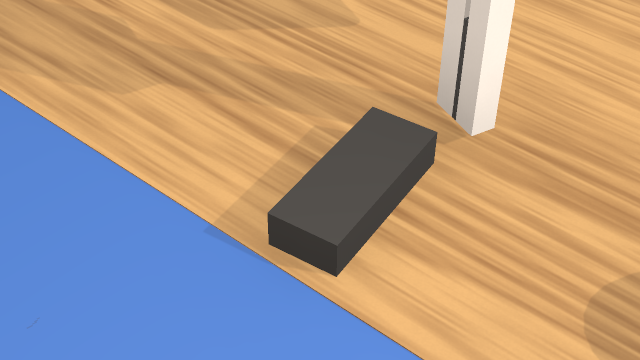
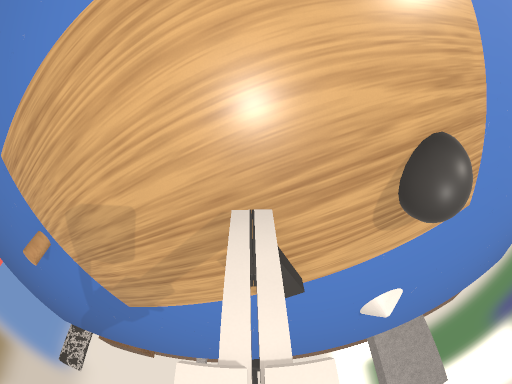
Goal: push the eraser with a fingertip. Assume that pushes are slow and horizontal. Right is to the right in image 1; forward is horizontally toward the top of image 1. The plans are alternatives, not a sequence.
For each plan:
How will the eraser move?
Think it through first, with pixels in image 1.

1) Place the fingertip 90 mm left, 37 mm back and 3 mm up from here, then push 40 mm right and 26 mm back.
Center of mass: (355, 186)
Path: (183, 182) to (315, 244)
Looking along the push, its line passes 29 mm right of the center of mass.
Pushing on the right turns it counterclockwise.
Answer: It slides, and turns counterclockwise by about 30° (seen from above).

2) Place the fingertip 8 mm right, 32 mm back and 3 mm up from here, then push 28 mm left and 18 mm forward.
Center of mass: (355, 186)
Path: (504, 172) to (409, 134)
Looking along the push, its line passes 29 mm right of the center of mass.
Pushing on the right turns it counterclockwise.
Answer: It slides, and turns counterclockwise by about 25° (seen from above).
